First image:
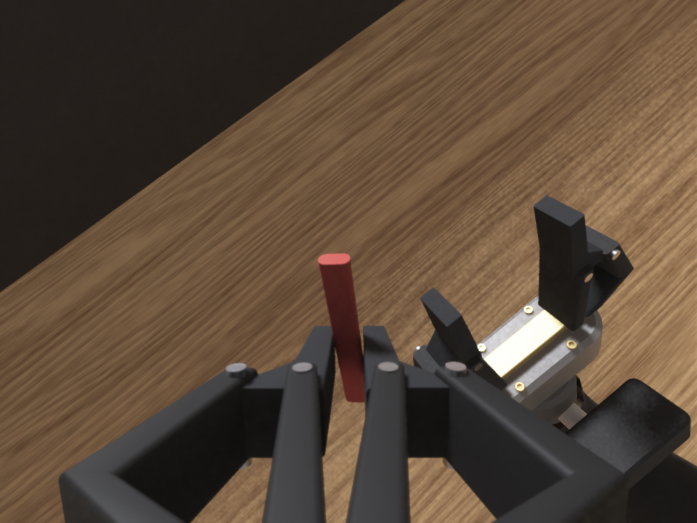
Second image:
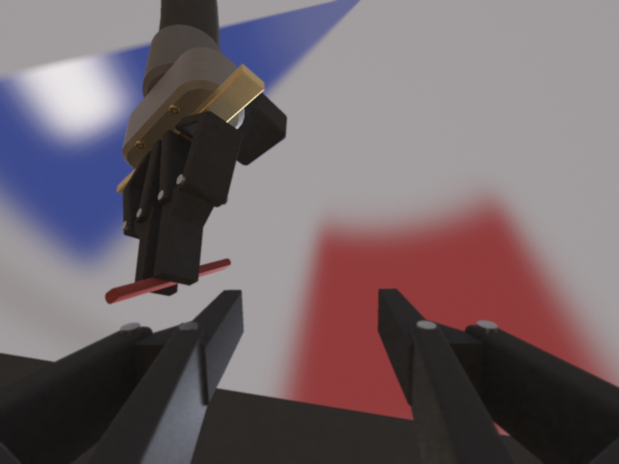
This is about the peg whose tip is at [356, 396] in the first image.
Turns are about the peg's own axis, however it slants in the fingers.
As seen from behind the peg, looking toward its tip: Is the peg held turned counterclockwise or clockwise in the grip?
clockwise
